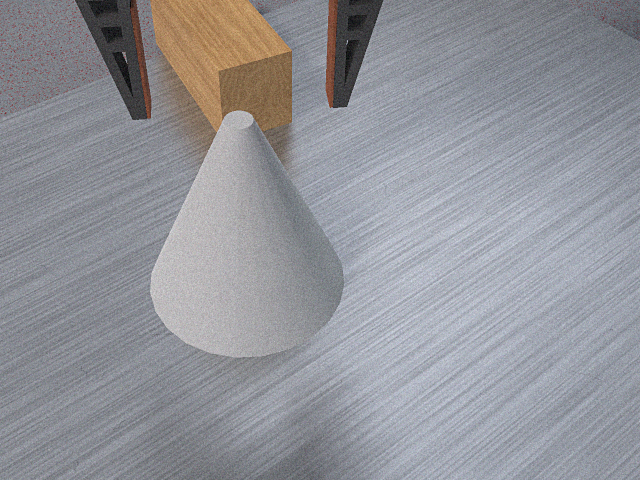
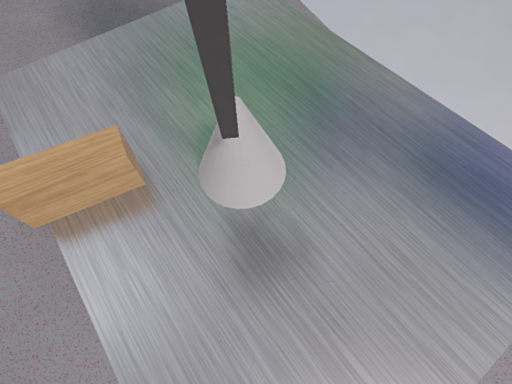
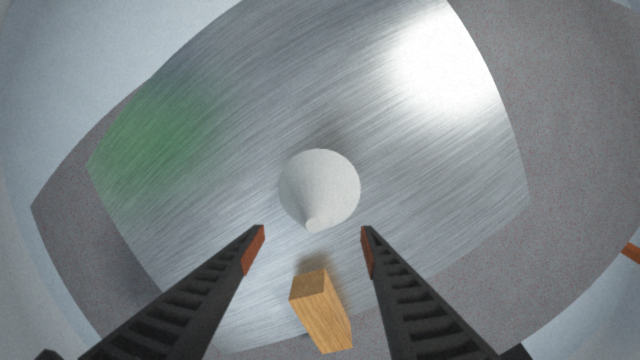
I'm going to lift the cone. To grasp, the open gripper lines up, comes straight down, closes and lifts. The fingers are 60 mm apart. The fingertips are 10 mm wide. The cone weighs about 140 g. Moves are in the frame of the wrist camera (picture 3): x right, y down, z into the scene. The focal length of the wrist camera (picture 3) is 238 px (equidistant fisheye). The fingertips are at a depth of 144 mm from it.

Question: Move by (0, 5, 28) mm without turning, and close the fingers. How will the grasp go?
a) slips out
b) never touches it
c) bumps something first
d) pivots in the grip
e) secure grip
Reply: a

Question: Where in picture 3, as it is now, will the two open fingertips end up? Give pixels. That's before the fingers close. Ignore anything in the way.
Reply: (273, 230) and (354, 231)

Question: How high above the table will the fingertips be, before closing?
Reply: 60 mm

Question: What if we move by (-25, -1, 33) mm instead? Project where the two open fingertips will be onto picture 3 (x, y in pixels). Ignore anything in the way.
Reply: (243, 221) and (320, 223)

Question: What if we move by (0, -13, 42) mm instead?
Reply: (276, 205) and (351, 205)

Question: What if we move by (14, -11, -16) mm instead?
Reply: (282, 220) and (390, 219)

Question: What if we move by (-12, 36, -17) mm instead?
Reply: (242, 294) and (342, 299)
